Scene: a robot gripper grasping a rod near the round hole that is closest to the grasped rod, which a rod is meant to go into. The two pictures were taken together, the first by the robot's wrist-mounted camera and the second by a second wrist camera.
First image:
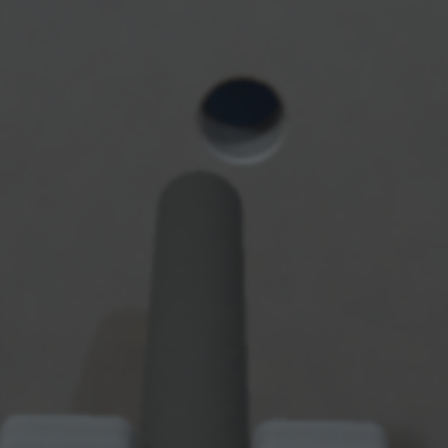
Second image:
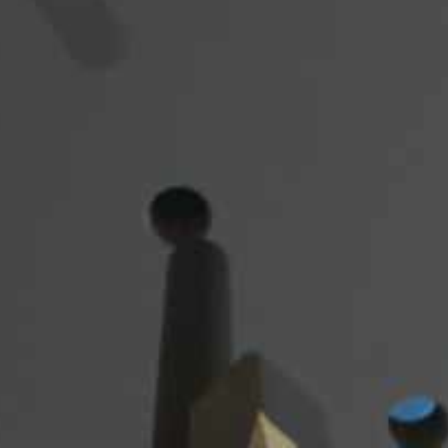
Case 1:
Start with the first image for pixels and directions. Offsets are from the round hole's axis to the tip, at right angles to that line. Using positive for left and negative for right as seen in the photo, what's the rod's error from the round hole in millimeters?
+3.7 mm

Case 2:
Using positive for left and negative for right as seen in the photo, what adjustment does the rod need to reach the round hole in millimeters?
-3.7 mm

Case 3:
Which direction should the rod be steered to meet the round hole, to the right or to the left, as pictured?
It should be steered to the right.
